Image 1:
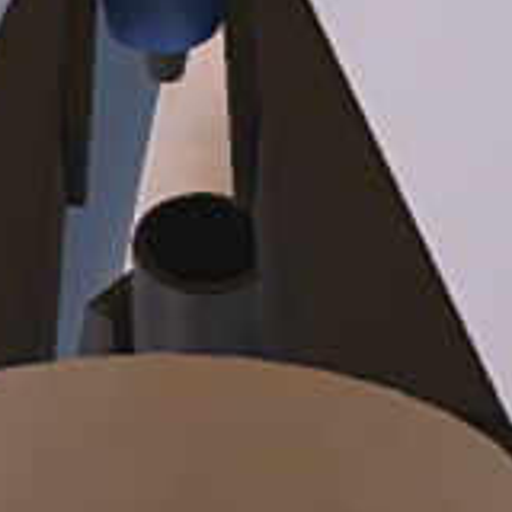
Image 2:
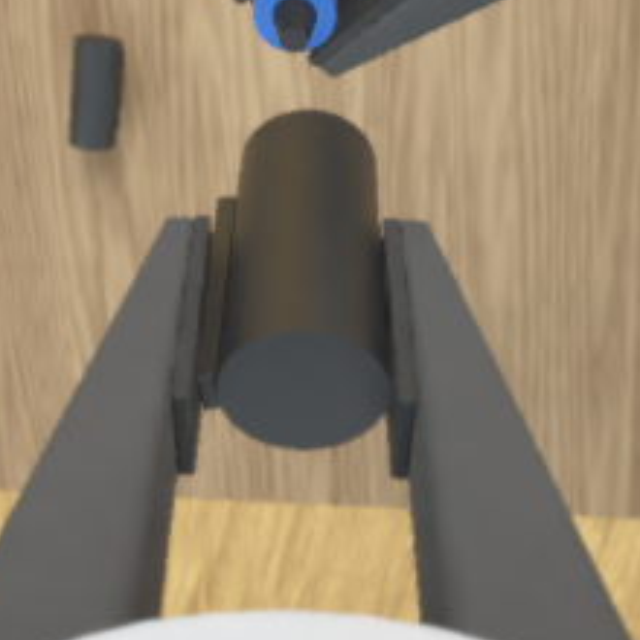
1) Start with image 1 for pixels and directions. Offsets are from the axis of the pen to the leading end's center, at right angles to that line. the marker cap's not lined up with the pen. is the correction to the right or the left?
to the left
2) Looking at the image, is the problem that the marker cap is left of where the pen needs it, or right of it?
It's right of it.
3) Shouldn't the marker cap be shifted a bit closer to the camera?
Yes
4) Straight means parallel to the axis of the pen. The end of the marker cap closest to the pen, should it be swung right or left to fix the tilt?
It should be swung left.
